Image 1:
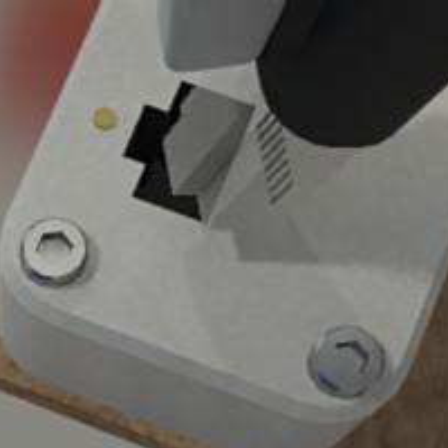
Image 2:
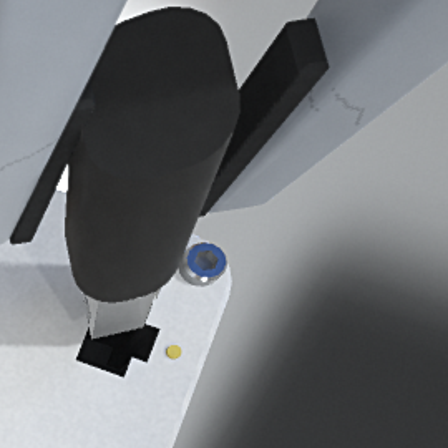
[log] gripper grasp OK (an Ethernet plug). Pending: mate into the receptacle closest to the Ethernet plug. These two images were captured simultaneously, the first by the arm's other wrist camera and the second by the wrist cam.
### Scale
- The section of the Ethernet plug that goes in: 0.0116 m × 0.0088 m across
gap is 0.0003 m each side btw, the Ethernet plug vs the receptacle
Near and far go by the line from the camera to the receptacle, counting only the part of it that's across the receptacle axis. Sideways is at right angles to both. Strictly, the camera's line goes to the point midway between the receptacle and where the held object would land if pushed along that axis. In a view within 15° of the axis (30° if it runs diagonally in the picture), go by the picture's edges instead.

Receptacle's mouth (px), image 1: (194, 151)
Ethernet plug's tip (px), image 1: (226, 168)
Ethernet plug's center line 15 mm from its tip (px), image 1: (322, 60)
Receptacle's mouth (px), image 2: (114, 331)
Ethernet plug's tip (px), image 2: (109, 294)
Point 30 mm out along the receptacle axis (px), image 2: (227, 200)
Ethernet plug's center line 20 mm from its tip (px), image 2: (125, 221)
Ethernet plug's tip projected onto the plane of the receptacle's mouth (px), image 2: (99, 308)
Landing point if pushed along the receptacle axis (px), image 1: (217, 189)
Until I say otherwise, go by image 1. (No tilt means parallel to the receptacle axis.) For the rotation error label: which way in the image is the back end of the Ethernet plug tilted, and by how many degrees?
Right, 13°
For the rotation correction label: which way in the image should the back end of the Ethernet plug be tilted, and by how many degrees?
Left, 13°
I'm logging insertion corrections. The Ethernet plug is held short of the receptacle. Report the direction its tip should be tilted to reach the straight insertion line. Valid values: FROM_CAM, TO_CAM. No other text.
FROM_CAM
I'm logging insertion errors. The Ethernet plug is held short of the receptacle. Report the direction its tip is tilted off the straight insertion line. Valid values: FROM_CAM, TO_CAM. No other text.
TO_CAM
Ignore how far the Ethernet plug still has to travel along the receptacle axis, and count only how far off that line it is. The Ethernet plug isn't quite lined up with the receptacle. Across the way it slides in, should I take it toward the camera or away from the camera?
away
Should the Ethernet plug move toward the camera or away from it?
away
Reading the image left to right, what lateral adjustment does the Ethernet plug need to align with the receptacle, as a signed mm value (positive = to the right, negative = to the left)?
-3.1 mm
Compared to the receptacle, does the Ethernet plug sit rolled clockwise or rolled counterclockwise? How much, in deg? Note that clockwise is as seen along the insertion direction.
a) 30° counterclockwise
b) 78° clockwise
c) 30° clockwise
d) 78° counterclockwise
a
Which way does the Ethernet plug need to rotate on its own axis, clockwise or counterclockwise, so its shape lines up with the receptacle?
Clockwise
